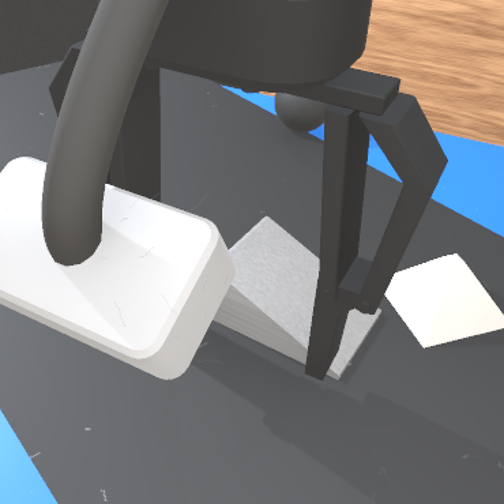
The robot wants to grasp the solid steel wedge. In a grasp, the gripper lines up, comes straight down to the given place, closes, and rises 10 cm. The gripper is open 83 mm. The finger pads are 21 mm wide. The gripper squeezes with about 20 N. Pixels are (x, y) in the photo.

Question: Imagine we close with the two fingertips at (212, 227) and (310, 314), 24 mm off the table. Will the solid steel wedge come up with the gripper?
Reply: No.
